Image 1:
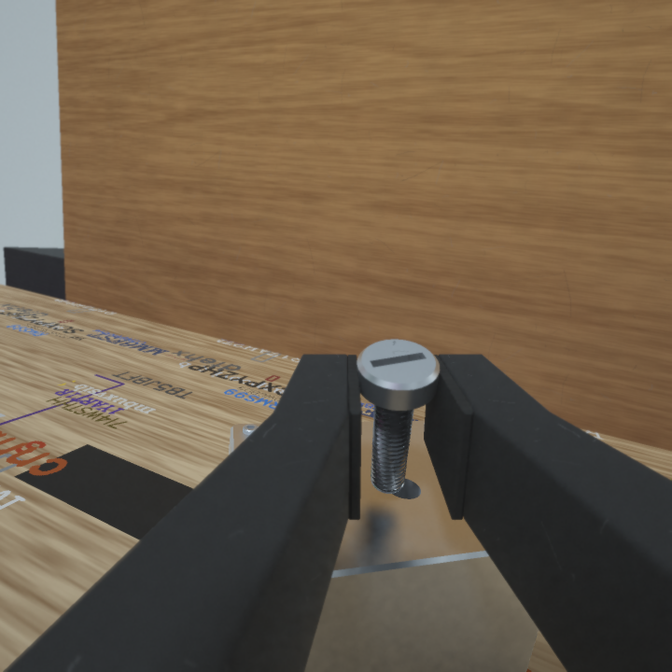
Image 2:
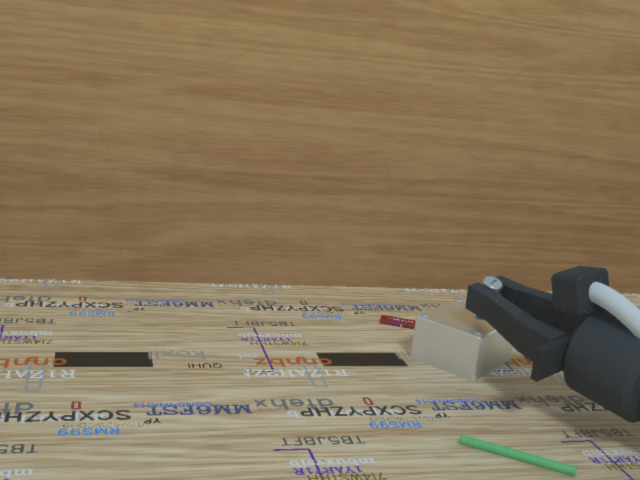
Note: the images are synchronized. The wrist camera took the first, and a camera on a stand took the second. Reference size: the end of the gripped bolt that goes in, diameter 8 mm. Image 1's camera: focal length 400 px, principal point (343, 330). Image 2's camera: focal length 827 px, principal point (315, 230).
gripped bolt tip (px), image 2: (479, 315)
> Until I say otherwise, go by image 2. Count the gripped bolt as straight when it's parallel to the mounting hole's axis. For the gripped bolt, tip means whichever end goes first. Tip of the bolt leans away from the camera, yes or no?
Yes
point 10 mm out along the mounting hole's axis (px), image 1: (409, 450)
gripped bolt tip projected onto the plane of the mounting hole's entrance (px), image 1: (384, 496)
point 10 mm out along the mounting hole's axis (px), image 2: (480, 306)
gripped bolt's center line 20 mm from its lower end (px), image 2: (487, 296)
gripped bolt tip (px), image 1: (387, 479)
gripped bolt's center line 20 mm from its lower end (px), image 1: (393, 416)
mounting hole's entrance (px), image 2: (478, 317)
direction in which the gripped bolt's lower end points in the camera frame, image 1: [0.00, 0.84, 0.54]
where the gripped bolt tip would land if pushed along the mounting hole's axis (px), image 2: (478, 320)
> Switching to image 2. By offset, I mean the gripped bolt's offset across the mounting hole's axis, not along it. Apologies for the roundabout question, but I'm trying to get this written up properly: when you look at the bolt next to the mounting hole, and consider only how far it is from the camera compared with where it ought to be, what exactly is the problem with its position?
It's too close to the camera
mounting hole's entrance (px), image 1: (403, 487)
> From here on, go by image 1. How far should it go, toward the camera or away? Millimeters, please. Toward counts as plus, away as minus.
-5.2 mm
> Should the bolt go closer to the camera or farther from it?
Farther
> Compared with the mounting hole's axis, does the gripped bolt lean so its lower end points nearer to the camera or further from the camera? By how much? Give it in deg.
20.4° further
